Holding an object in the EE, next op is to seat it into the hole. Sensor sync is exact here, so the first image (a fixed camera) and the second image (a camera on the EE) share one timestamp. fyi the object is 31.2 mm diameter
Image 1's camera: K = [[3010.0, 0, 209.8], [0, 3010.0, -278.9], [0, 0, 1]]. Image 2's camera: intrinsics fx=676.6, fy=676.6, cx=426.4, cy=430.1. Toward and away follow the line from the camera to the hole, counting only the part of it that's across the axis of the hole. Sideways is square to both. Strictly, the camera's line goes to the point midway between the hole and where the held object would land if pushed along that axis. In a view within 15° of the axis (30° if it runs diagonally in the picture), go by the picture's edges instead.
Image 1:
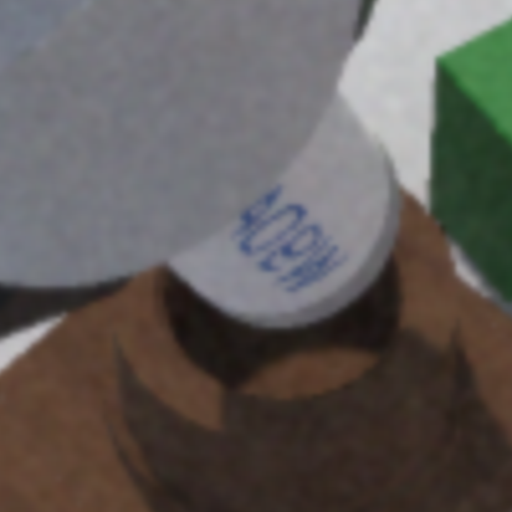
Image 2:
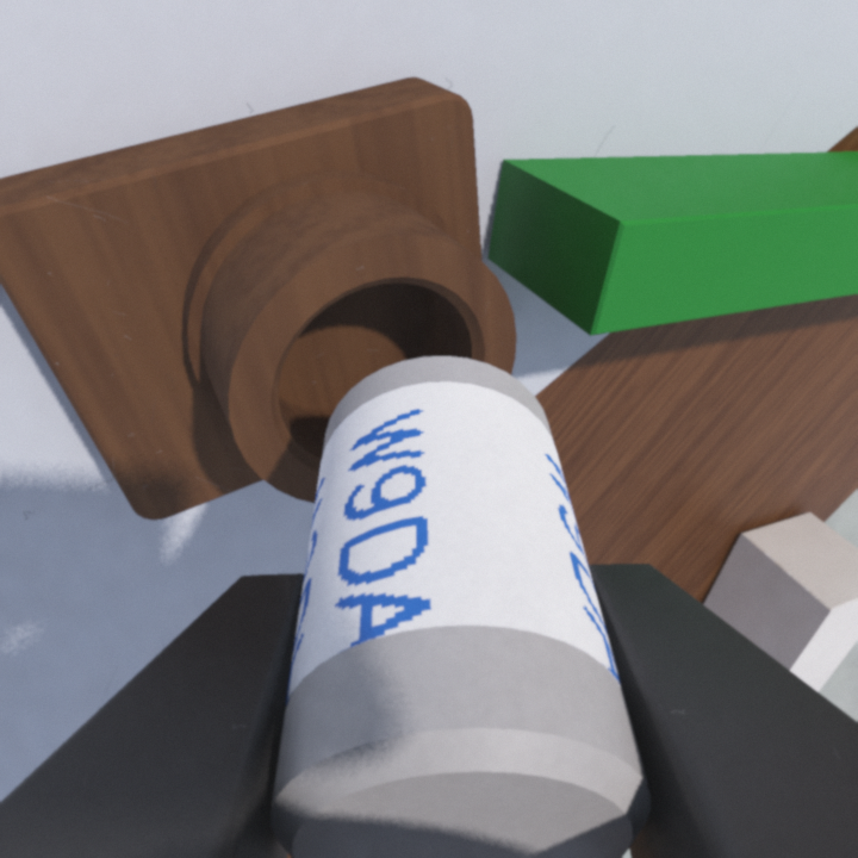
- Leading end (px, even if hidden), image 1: (293, 217)

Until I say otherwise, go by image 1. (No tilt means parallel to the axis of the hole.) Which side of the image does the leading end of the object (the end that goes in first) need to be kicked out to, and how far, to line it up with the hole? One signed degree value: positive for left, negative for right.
18°

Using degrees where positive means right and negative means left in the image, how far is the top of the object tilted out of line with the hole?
-18°

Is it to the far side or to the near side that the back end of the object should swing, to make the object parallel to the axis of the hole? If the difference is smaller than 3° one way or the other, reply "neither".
Far side

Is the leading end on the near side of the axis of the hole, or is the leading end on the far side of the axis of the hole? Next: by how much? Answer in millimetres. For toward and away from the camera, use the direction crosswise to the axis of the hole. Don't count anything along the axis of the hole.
0.5 mm to the far side

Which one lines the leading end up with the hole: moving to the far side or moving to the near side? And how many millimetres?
0.5 mm to the near side
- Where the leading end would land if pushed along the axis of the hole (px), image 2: (392, 385)
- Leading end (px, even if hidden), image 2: (437, 442)
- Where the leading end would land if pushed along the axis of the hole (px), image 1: (293, 285)
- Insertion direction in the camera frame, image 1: [0.02, 0.70, 0.71]
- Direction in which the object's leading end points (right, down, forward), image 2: [-0.03, -0.62, 0.79]

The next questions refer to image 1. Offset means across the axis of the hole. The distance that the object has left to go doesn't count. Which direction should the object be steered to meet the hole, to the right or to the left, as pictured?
It should be steered to the left.

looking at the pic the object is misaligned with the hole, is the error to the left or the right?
to the right
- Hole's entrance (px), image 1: (283, 288)
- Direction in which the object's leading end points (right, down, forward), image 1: [0.34, 0.45, 0.83]
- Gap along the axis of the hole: 15.8 mm
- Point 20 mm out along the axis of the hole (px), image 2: (441, 460)
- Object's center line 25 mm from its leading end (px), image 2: (445, 584)
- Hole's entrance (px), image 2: (384, 385)

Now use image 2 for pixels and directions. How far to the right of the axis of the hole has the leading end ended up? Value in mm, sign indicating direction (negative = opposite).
+1.0
